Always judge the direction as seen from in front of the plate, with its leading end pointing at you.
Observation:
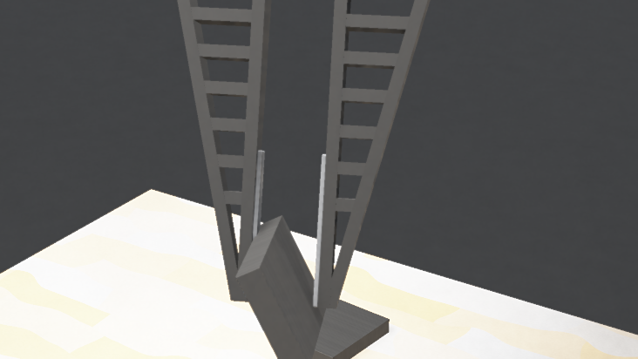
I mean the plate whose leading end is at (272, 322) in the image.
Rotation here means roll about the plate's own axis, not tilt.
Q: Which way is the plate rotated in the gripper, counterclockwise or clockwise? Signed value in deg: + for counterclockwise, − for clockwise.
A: +28
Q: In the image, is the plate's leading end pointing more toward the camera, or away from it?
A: toward
